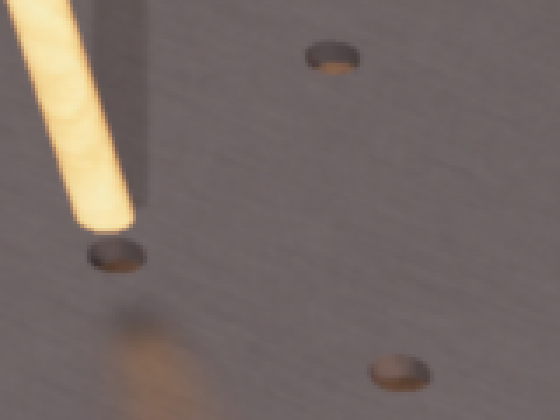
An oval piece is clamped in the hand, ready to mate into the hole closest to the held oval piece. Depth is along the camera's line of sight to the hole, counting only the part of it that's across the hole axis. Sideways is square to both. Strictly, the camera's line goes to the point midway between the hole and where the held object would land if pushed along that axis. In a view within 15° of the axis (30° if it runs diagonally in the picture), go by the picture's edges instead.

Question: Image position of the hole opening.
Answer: [116, 255]

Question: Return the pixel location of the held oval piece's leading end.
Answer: [105, 215]

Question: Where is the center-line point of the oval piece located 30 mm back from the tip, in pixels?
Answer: [46, 26]

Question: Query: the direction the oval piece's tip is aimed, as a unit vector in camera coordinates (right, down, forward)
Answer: [0.08, 0.72, 0.69]

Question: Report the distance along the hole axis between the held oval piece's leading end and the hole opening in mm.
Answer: 9.1 mm

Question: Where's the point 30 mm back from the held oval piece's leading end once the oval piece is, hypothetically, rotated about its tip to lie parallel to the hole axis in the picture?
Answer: [46, 26]

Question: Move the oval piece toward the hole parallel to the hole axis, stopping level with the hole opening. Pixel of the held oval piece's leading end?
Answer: [122, 270]

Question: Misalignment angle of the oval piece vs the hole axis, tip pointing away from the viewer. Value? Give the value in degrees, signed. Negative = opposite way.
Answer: 0.0

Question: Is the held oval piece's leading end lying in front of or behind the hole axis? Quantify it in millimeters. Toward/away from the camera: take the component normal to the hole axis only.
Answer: in front, 3.0 mm

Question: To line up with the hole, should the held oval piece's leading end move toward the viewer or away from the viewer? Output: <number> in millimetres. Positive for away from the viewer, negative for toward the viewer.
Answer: +3.0

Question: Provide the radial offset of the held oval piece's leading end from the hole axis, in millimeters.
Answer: 3.0 mm
